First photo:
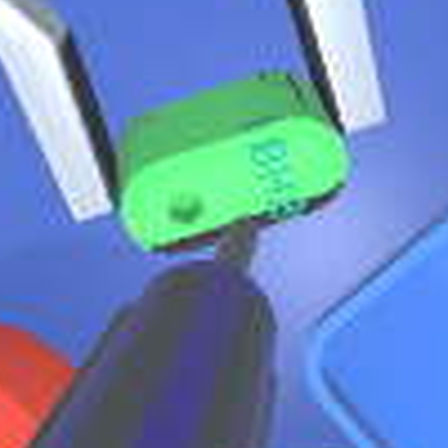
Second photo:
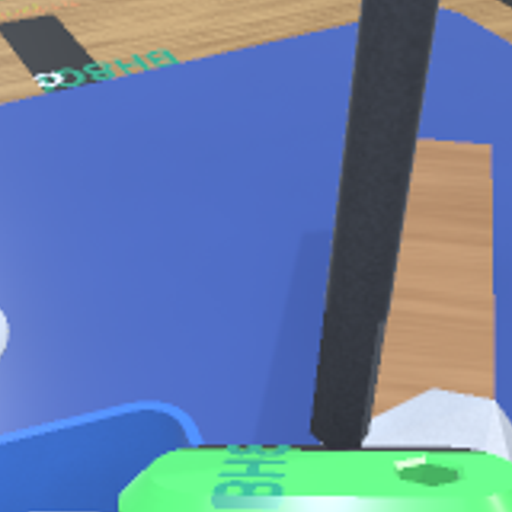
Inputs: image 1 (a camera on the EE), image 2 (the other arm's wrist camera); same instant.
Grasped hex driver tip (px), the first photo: (244, 229)
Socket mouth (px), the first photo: (186, 209)
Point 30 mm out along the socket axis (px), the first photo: (209, 325)
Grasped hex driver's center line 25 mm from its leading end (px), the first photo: (227, 271)
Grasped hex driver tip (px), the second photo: (338, 435)
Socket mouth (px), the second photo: (429, 470)
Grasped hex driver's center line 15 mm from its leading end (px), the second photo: (367, 236)
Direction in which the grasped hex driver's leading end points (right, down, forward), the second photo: [-0.10, 0.85, 0.52]
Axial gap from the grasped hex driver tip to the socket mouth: 0.6 mm
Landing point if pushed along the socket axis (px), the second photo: (338, 444)
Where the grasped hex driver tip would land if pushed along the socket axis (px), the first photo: (243, 227)

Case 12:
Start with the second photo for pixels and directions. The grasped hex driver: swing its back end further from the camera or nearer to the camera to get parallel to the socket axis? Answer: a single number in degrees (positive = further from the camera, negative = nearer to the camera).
16

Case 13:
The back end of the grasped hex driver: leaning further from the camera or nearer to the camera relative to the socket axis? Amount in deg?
16° nearer

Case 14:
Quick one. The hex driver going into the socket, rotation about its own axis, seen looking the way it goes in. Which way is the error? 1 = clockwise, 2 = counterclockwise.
1

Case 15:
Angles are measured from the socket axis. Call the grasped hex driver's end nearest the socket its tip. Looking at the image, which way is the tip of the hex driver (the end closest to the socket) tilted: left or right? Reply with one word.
left

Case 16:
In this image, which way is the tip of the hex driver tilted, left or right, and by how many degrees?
Left, 7 degrees

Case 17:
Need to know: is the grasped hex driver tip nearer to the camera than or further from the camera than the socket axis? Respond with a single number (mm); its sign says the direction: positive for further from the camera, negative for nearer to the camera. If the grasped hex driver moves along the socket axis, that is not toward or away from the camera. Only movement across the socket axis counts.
4.3

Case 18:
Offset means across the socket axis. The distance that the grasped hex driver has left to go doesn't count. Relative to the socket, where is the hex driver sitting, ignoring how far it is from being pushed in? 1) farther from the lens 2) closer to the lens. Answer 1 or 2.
1
